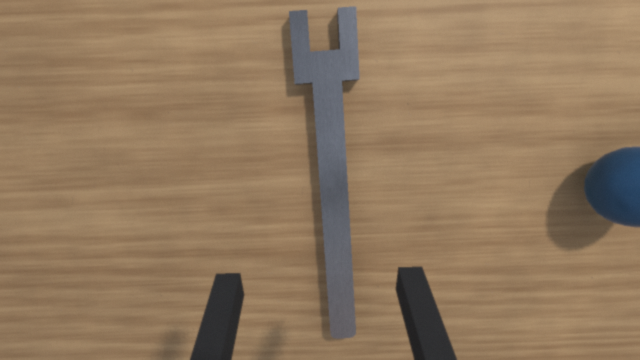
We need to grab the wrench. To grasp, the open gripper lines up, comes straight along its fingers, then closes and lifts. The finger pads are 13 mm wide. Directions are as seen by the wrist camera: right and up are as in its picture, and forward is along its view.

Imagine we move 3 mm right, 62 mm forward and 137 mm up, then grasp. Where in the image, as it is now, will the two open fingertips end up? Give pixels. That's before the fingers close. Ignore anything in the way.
(270, 26) and (379, 23)

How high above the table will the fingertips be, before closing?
42 mm

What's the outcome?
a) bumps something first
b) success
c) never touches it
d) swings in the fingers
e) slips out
c
